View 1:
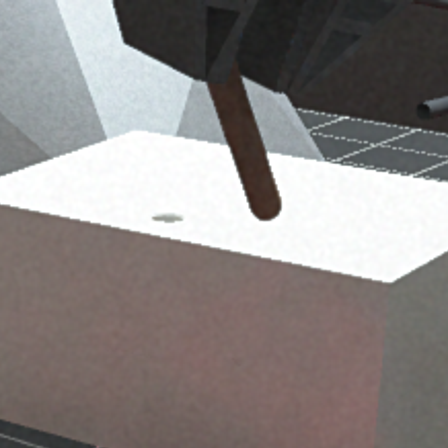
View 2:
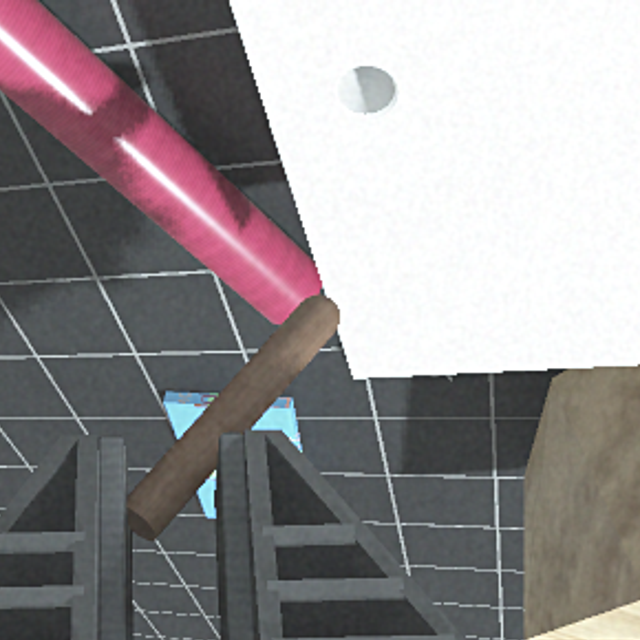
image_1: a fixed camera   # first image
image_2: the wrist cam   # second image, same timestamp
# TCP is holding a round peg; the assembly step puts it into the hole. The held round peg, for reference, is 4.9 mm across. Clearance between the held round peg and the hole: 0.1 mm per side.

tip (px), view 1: [270, 218]
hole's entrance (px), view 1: [167, 217]
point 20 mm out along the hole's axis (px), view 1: [173, 91]
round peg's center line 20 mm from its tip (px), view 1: [232, 104]
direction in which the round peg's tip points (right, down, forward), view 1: [0.36, 0.73, 0.58]
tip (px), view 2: [329, 303]
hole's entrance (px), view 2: [365, 93]
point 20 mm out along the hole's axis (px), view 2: [335, 262]
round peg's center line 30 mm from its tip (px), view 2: [160, 495]
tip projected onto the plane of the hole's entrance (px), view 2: [336, 266]
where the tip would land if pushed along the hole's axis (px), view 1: [267, 252]

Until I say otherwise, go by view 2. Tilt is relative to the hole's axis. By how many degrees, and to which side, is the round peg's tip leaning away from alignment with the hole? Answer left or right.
26 degrees, right

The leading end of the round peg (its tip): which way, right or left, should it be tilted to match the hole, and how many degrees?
Left, 26°

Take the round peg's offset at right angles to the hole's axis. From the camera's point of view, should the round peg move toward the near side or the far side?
Toward the near side.

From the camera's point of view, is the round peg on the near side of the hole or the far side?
The far side.
